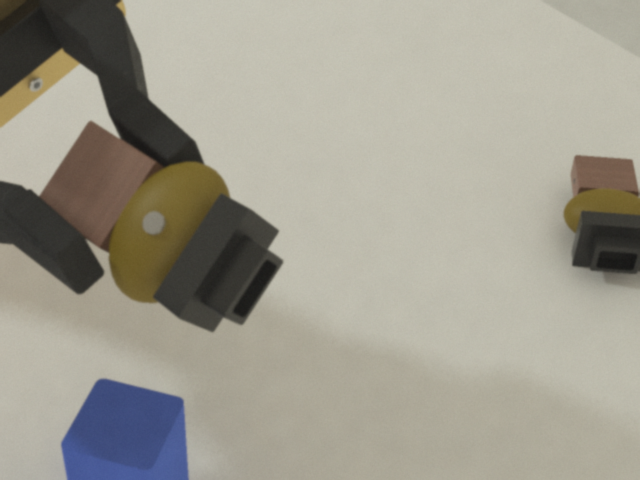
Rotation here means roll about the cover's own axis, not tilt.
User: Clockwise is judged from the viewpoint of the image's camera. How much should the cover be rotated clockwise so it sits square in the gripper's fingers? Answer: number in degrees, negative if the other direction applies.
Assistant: 18.6
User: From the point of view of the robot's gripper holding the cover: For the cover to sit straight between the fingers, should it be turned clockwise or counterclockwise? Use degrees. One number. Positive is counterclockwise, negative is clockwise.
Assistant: 18.6
